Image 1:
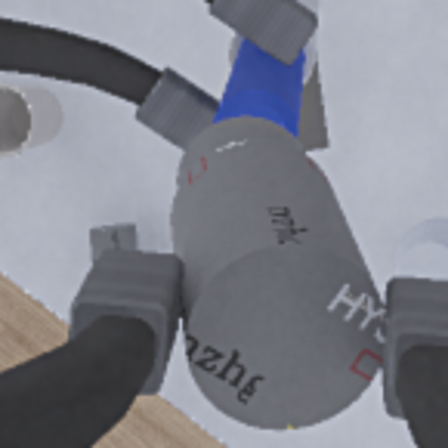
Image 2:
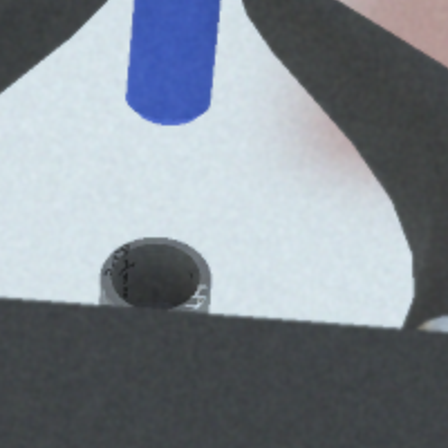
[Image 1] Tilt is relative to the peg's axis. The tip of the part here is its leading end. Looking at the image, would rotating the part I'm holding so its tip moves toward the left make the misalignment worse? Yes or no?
Yes
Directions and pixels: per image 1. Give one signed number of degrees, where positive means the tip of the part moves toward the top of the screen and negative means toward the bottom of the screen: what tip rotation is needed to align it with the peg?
-4
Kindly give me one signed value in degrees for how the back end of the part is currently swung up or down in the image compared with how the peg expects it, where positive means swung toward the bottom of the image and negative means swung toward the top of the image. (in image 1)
+4°
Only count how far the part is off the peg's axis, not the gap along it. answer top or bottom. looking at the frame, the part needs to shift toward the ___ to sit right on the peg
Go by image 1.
bottom
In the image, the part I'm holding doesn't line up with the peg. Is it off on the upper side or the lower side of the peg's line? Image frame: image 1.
upper
